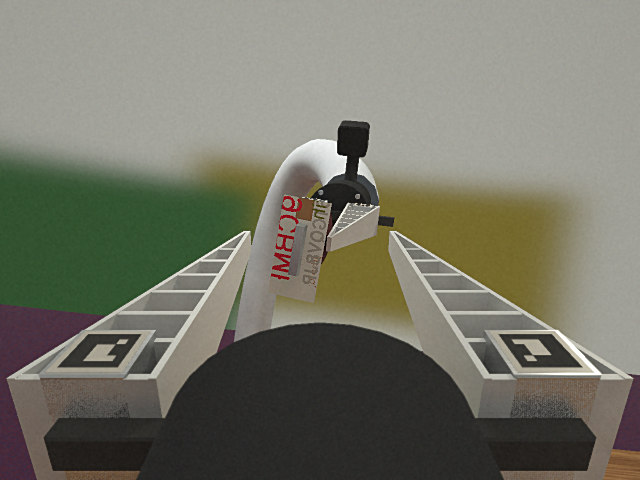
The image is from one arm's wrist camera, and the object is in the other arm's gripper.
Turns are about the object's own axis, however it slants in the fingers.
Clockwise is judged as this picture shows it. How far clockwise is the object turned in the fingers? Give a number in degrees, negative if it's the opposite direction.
4
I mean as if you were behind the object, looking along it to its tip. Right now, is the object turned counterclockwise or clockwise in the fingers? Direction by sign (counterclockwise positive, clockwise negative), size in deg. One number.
4
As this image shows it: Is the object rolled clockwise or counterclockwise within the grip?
clockwise
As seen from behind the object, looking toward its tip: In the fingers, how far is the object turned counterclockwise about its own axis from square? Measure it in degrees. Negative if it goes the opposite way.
4
